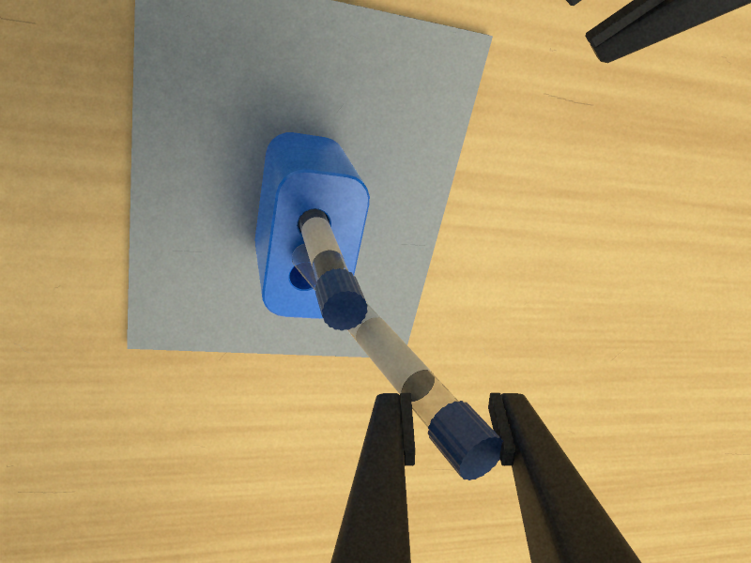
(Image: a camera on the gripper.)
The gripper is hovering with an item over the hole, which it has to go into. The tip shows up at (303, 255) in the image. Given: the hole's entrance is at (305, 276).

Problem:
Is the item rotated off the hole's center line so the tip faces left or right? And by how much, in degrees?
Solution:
14 degrees left
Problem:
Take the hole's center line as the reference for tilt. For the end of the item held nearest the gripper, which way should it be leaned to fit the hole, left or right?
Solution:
left
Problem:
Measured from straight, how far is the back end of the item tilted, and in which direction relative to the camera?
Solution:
5°, away from the camera
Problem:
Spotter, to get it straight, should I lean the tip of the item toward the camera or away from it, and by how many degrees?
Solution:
Away from the camera, 5°
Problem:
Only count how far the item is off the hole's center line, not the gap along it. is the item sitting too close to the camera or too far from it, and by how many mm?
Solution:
too close to the camera, 8 mm
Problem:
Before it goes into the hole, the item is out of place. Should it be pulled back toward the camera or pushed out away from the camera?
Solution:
Pushed out
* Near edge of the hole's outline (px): (301, 263)
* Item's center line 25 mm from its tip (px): (338, 294)
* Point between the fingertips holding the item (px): (449, 399)
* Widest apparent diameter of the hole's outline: 31 px
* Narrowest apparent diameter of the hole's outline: 27 px
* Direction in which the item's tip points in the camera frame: [-0.47, -0.47, 0.75]
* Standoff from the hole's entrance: 1 mm
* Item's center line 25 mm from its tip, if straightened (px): (315, 295)
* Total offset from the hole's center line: 8 mm
